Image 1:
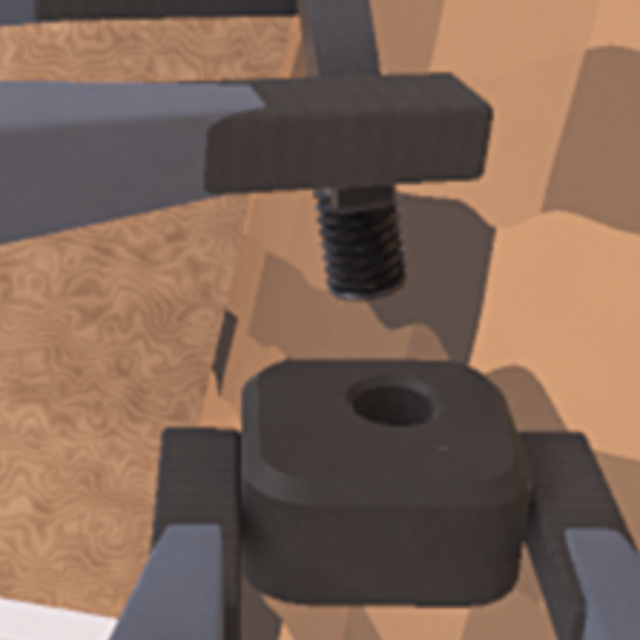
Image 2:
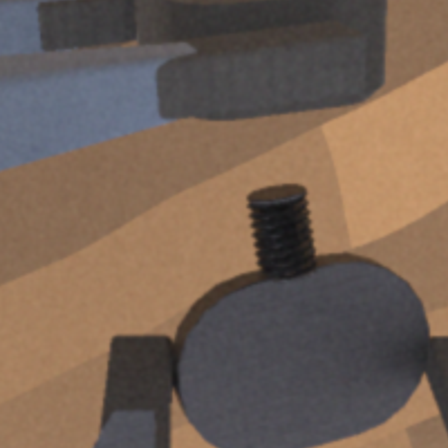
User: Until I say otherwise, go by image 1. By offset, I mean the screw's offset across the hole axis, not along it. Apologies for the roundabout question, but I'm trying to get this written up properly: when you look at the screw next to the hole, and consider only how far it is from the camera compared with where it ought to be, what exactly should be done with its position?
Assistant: Move it farther from the camera

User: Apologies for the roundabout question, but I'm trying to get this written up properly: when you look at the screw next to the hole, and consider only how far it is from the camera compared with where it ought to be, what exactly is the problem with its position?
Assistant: It's too close to the camera

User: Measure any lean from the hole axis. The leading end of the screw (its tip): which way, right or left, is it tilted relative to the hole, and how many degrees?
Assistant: Right, 10.2°

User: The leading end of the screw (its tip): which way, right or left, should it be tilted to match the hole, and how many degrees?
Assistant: Left, 10.2°

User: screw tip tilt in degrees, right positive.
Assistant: 10.2

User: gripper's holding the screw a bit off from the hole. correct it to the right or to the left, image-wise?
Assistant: to the right

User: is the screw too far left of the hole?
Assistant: yes

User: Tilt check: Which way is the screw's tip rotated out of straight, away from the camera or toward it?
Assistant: The tip is rotated 3.7° toward the camera.

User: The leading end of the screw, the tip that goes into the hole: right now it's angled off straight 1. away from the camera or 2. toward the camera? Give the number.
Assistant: 2
